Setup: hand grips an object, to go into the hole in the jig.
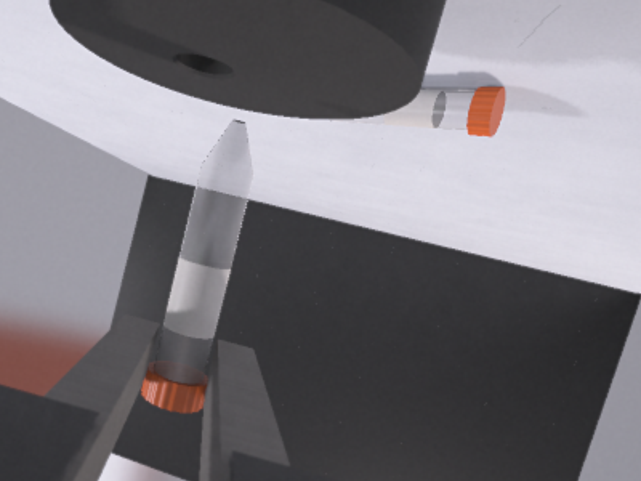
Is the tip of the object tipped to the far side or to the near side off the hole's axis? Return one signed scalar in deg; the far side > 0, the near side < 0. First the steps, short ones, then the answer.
Tip at [239, 121]
50 mm back along its center line: [188, 329]
If it were straight, that would be at [184, 329]
The difference has a component of 1.6 px to the far side
At about 0.92 px/mm, that's 1.6 / 0.92 = 1.7 mm
Its back end leans asin(1.7 / 50) = 2° that way, so its tip points to the near side
Answer: -2
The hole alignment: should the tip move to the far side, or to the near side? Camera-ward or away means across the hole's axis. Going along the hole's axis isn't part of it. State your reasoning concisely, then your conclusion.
Tip at [239, 121], hole at [203, 66]
Gap along the axis ≈ 9.1 mm
Pushed straight in, it lands at [249, 82]
Its miss has a component of 3.5 px to the far side
Scale that way ≈ 1.32 px/mm
Offset = 3.5 / 1.32 = 2.7 mm
Answer: Near side
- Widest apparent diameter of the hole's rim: 59 px
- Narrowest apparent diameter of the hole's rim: 18 px
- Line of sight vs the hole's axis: 74°
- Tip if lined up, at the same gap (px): [193, 107]
